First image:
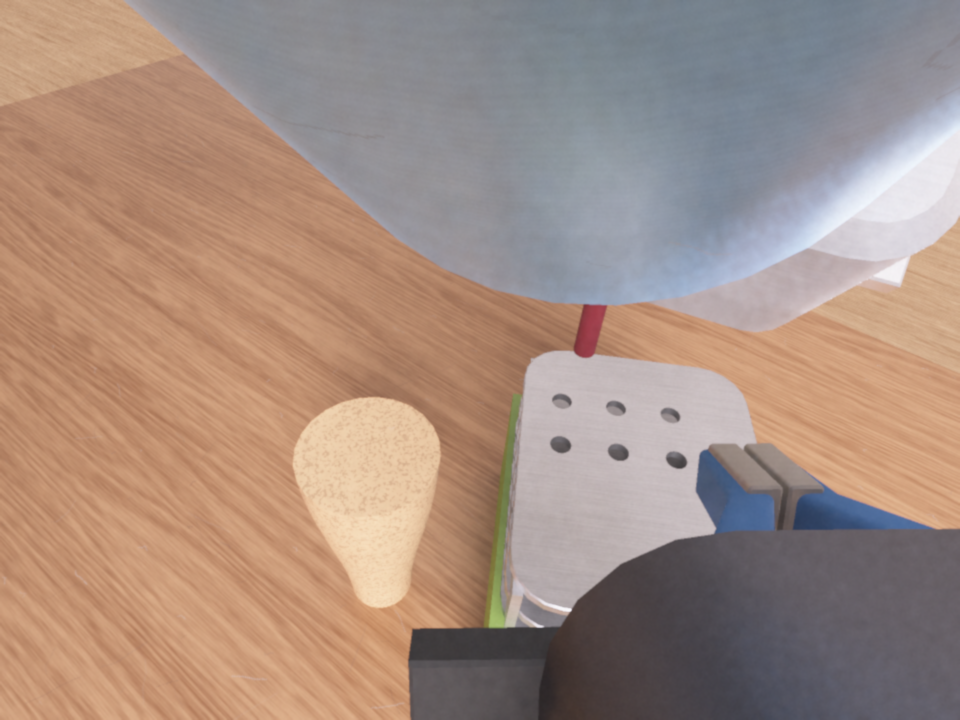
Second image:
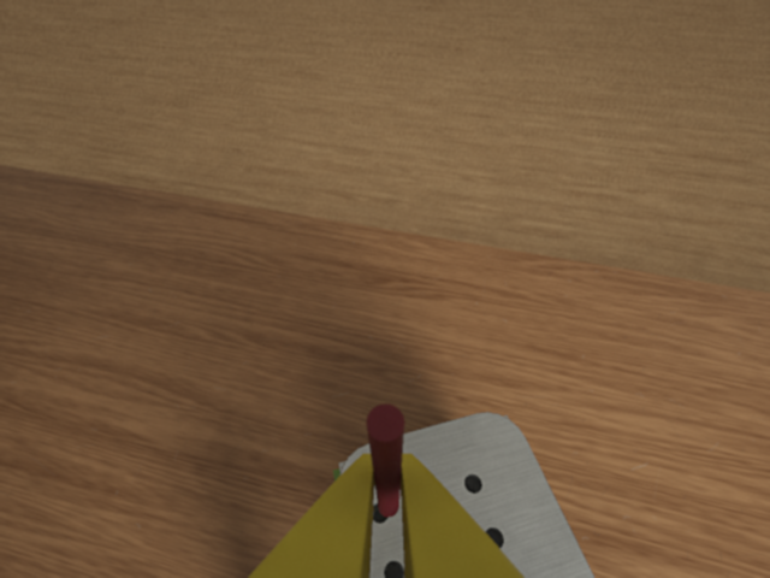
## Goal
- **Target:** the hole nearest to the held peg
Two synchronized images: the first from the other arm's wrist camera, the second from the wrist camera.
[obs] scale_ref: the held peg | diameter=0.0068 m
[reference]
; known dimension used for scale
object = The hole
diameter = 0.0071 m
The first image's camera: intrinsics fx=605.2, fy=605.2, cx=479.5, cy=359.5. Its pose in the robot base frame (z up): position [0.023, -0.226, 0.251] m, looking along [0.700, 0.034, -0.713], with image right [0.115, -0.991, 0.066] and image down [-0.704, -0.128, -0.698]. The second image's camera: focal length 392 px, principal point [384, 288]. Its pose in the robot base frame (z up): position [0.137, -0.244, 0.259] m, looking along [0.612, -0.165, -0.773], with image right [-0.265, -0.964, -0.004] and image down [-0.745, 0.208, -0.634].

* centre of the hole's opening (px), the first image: [561, 401]
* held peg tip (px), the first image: [584, 350]
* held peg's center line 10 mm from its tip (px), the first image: [589, 327]
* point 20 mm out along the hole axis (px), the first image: [571, 361]
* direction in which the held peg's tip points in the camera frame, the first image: [-0.05, 0.70, 0.71]
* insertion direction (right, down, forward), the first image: [-0.07, 0.70, 0.71]
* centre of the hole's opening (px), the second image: [379, 512]
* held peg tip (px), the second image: [388, 505]
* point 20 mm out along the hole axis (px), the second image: [379, 501]
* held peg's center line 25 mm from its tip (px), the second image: [387, 486]
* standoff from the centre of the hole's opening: 2.90 cm
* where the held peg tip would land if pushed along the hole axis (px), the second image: [388, 521]
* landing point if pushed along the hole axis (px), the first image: [568, 409]
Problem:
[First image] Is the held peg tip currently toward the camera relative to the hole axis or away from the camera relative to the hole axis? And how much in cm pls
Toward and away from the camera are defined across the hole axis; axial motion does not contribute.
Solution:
toward, 0.31 cm
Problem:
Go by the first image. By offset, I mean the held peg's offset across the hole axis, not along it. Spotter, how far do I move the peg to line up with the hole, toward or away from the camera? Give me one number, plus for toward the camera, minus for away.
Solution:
-3.1 mm
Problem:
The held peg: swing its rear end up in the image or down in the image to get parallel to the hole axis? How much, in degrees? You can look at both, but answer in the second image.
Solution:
0°
